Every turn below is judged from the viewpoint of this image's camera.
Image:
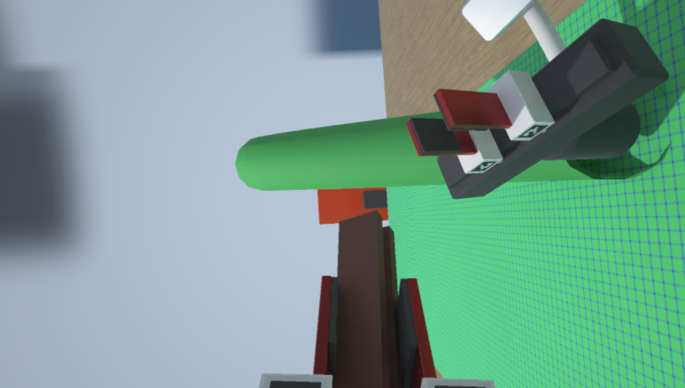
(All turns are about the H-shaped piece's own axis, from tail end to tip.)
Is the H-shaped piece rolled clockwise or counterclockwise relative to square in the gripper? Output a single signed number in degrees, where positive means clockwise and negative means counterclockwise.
-30
